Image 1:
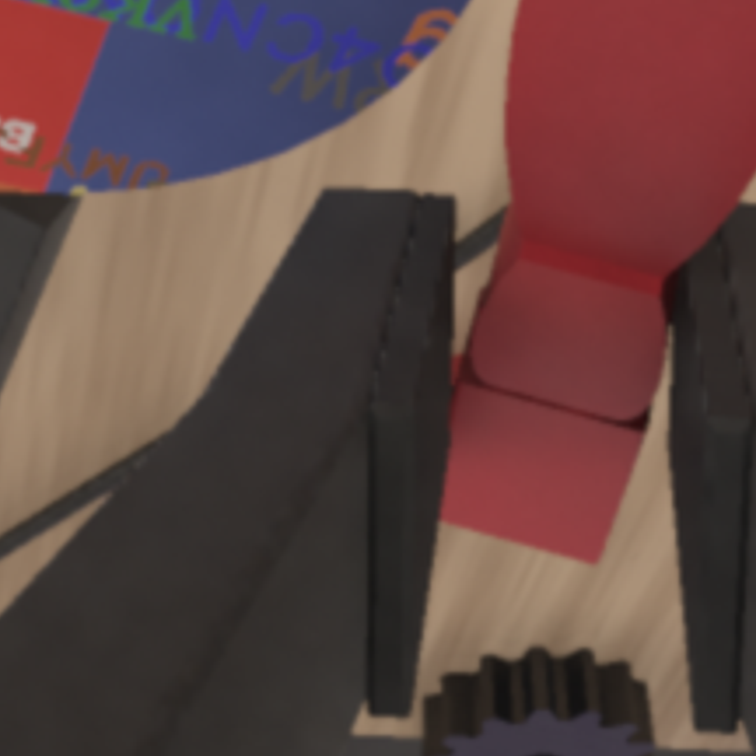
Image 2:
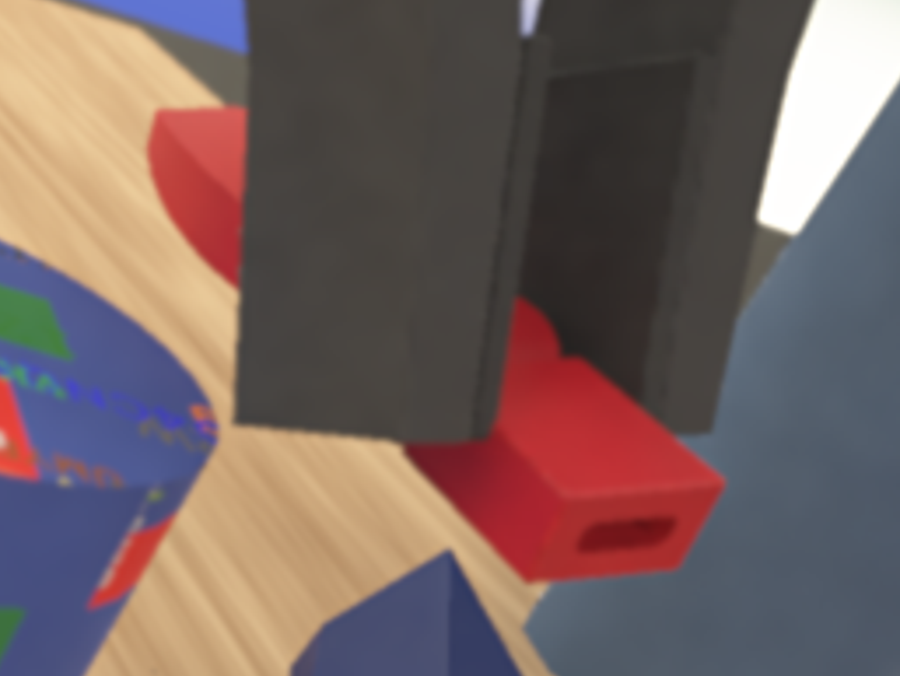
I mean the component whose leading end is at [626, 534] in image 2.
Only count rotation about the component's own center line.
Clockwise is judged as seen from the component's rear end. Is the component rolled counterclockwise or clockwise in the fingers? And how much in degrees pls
9.0 degrees clockwise
